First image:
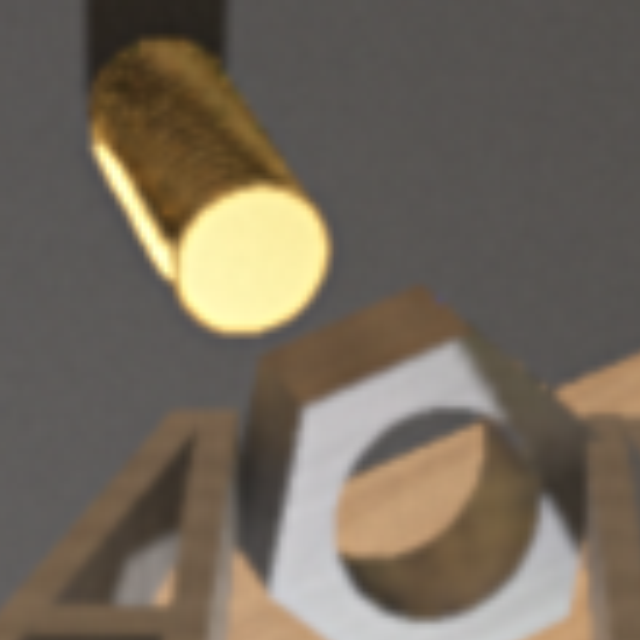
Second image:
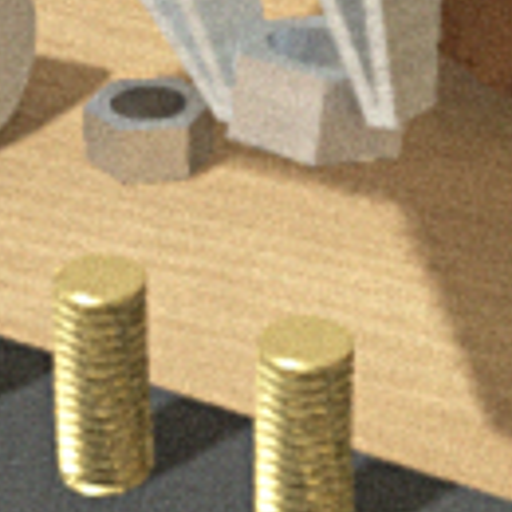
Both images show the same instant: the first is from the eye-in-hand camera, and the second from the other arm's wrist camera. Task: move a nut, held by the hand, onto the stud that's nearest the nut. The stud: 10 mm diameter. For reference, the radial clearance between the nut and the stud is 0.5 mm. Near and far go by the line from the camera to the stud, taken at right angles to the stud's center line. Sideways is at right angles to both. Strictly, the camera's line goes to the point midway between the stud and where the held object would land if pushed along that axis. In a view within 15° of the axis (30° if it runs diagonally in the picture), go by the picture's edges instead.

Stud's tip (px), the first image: (252, 260)
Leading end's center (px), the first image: (385, 454)
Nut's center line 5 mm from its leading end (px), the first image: (416, 489)
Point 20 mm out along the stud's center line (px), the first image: (352, 425)
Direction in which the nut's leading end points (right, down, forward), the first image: [-0.31, -0.07, 0.95]
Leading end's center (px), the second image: (312, 131)
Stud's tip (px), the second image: (305, 338)
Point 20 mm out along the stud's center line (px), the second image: (306, 159)
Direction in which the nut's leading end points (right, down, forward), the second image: [-0.15, 0.93, 0.32]
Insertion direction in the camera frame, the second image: [-0.04, 0.90, 0.44]
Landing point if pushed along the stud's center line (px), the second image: (310, 341)
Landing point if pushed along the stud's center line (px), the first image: (264, 258)

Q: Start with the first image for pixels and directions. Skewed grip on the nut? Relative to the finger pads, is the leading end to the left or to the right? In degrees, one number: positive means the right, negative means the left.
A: -19

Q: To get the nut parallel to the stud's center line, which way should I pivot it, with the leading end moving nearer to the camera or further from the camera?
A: Nearer

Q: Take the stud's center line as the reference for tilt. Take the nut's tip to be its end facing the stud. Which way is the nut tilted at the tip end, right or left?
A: Left
